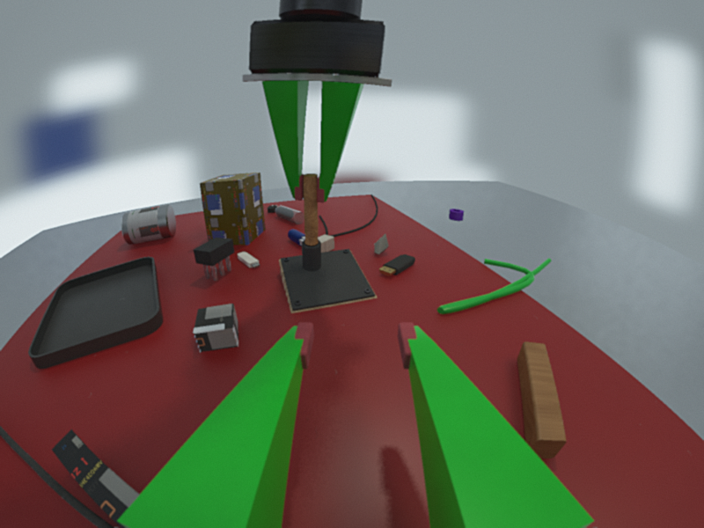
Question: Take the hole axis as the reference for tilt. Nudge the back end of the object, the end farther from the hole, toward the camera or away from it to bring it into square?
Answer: Toward the camera
